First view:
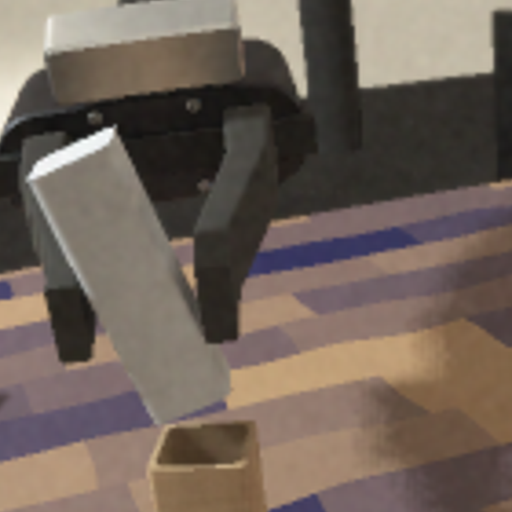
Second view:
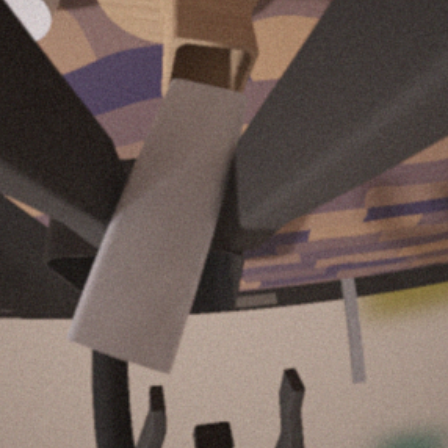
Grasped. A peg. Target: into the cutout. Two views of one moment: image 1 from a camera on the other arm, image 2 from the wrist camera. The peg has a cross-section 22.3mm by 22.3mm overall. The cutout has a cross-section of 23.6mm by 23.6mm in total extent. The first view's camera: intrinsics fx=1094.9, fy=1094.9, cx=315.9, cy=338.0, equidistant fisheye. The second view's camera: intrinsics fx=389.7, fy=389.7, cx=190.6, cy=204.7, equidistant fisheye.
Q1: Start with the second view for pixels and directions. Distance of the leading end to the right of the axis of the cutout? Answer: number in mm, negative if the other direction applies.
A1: -1

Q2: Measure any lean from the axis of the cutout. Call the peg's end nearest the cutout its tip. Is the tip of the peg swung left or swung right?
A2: It's swung right.

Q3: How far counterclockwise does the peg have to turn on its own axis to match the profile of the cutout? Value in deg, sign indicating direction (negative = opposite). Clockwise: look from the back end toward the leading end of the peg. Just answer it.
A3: -10

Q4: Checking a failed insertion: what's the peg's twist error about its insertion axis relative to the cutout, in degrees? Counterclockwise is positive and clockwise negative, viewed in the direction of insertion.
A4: 10°

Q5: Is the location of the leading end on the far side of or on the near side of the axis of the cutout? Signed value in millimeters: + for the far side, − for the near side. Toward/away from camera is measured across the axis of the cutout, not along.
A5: 0
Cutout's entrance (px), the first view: (203, 444)
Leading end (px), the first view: (192, 393)
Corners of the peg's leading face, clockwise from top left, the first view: (156, 391), (228, 360), (232, 395), (154, 428)
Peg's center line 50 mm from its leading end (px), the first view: (110, 230)
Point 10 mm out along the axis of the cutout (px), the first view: (198, 412)
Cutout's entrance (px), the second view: (208, 74)
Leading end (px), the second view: (207, 110)
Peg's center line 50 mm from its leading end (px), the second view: (151, 270)
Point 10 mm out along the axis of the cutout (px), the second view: (209, 96)
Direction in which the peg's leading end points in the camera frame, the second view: [0.28, -0.86, 0.41]
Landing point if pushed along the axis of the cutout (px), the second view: (205, 73)
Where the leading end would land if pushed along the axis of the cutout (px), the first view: (199, 444)
